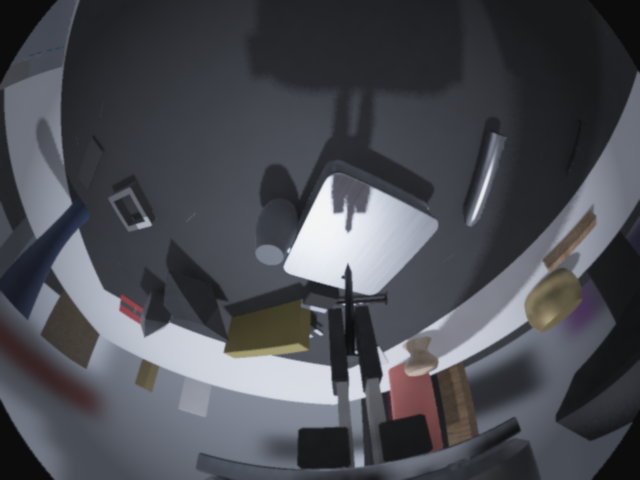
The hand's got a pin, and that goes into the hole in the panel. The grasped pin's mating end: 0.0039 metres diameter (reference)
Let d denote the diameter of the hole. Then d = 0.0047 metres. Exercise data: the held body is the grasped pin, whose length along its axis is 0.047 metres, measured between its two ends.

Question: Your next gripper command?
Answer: Swing the pin's tail end 3 degrees right and 4 degrees closer to the camera, pivoting on its tip. Move the pin 2 mm left and 26 mm farther from the camera. Then push it straight in.
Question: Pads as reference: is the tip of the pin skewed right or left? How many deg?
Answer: Right, 5 degrees
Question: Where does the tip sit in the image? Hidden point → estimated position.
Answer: [347, 262]
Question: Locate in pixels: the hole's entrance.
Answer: [344, 277]
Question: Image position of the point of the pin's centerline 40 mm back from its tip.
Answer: [350, 341]
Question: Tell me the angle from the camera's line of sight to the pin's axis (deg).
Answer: 51 degrees
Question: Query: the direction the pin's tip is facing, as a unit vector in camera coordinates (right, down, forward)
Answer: [0.04, -0.71, 0.70]
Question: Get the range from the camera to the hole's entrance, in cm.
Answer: 13.9 cm
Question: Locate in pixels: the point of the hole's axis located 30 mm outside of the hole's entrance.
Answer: [347, 319]
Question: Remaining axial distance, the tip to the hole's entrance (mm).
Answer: 13 mm
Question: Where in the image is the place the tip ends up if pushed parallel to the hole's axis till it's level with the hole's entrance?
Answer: [345, 245]
